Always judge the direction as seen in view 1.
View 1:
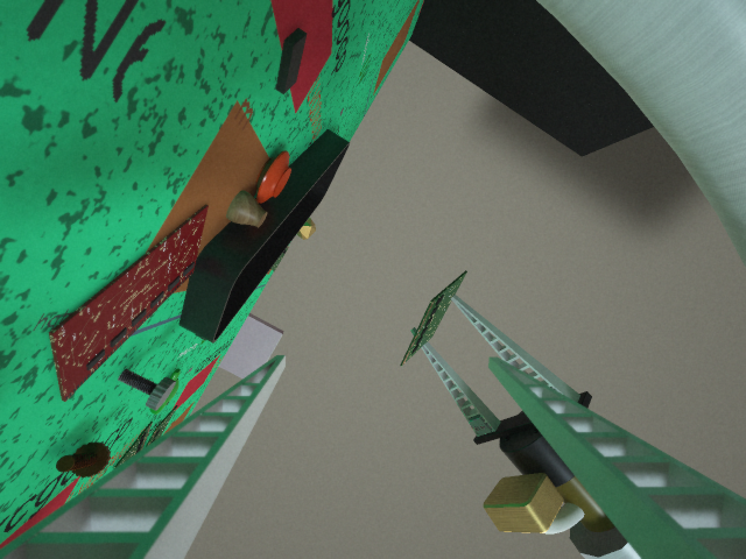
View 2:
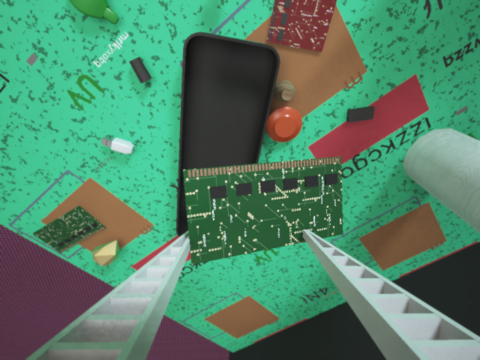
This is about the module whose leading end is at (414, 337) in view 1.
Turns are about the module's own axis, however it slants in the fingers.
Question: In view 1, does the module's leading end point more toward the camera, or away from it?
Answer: toward

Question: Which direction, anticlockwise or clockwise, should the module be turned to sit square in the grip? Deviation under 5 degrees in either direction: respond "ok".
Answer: clockwise
